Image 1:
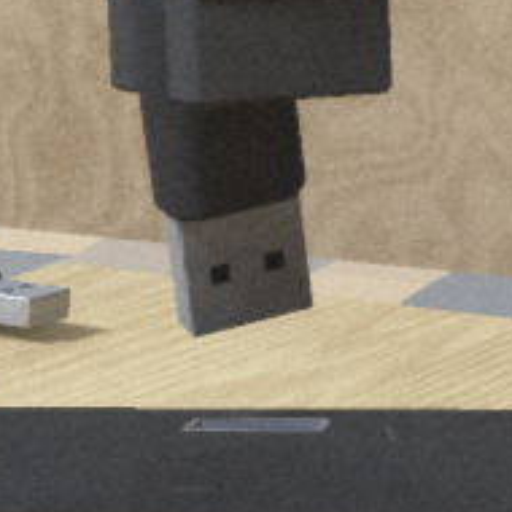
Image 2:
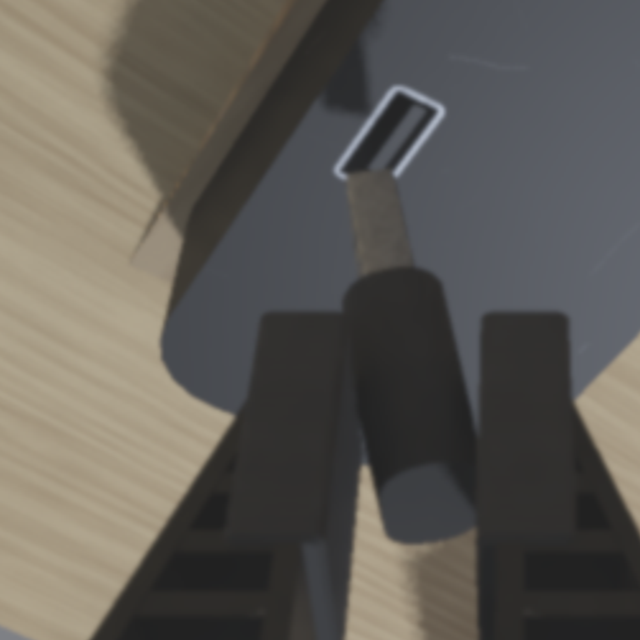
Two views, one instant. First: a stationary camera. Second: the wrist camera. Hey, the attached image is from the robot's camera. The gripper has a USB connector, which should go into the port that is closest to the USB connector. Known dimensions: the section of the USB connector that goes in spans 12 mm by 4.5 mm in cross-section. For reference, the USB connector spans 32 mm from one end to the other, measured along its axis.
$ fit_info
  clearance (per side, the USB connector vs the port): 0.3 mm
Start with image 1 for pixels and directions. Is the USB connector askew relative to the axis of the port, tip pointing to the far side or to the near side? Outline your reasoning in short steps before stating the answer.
If it were straight, the USB connector would be seen about 81° from end-on
It's seen about 66° from end-on
Its rear end leans 81 - 66 = 15° to the near side, so its tip points to the far side
So: Far side
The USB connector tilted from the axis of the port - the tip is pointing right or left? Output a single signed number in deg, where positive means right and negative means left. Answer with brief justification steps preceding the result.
Tip at [246, 315]
10 mm back along its center line: [233, 216]
If it were straight, that would be at [241, 209]
The difference has a component of 8.5 px left
At about 10.85 px/mm, that's 8.5 / 10.85 = 0.8 mm
Its rear end leans asin(0.8 / 10) = 5° that way, so its tip points right
So: 5
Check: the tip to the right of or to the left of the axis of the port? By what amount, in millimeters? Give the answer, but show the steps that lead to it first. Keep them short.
Tip at [246, 315], port at [255, 425]
Gap along the axis ≈ 10.2 mm
Pushed straight in, it lands at [250, 424]
Its miss has a component of 4.8 px left
Scale that way ≈ 10.75 px/mm
Offset = 4.8 / 10.75 = 0.4 mm
So: 0.4 mm left
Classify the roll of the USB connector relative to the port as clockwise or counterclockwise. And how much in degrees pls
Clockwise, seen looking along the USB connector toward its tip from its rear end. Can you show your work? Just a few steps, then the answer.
Across its tip, its midline runs from [185, 331] to [306, 300]
Matched to the port, that would run from [183, 317] to [309, 314]
So it's rolled about 32° counterclockwise
So: 32 deg counterclockwise
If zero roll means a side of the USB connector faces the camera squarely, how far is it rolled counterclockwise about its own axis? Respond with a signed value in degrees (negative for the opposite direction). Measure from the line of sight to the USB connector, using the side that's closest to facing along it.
17
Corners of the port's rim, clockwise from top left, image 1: [183, 430], [196, 419], [327, 420], [316, 431]
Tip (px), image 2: [372, 210]
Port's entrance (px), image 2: [388, 141]
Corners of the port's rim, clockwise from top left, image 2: [397, 87], [441, 109], [380, 191], [337, 171]
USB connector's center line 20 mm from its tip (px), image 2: [408, 385]
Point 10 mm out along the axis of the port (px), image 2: [382, 208]
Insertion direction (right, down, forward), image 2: [0.00, -0.67, 0.74]
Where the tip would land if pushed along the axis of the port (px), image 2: [379, 142]
